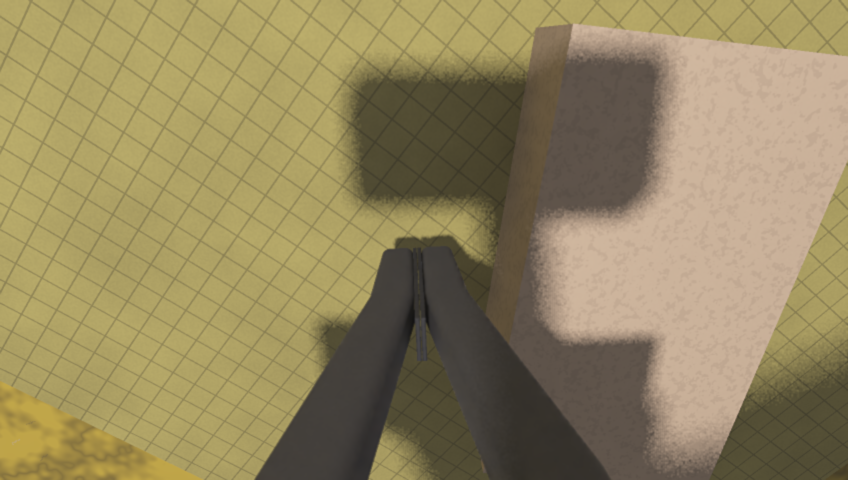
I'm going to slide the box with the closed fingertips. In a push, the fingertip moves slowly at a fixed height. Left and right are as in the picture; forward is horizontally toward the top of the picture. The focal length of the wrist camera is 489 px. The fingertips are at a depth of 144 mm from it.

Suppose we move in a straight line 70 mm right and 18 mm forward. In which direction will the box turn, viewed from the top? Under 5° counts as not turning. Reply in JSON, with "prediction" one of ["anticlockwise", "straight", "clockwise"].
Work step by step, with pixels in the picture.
The push goes from [417, 264] to [662, 204].
In the picture, it goes mostly right.
The center of mass is at [627, 273]. Projected to the push's height, it's at [636, 282].
The push's line passes above the center of mass.
Pushing right, above the center of mass, turns it clockwise.
Answer: {"prediction": "clockwise"}

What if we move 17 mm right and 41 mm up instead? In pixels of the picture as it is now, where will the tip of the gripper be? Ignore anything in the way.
[501, 343]

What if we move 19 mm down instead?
[415, 240]
